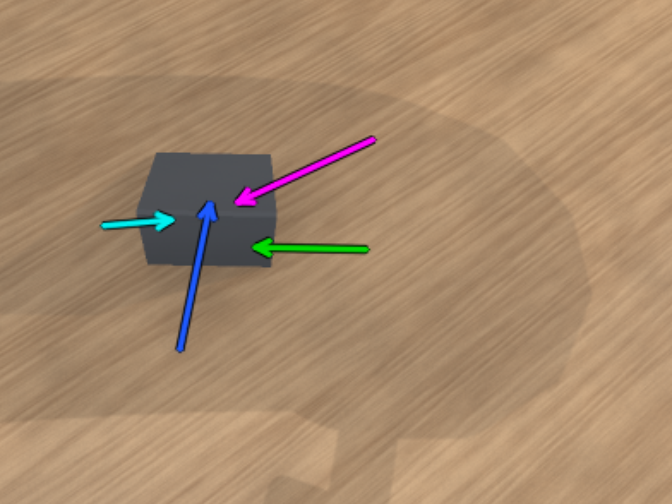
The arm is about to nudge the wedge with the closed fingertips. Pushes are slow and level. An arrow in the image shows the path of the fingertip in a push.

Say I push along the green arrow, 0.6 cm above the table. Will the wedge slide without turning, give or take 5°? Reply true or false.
false
